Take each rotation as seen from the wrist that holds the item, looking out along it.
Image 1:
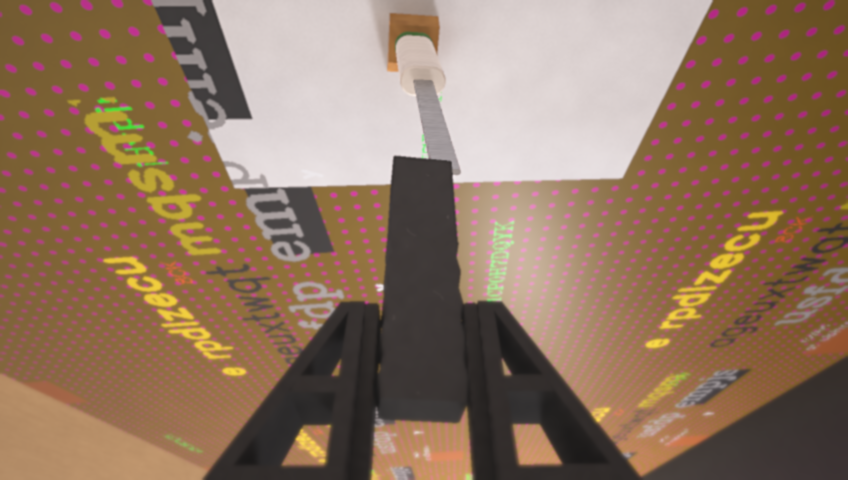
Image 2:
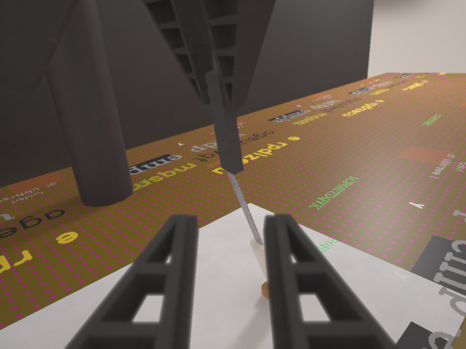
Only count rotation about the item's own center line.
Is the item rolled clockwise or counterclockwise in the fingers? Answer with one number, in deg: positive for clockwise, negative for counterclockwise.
7
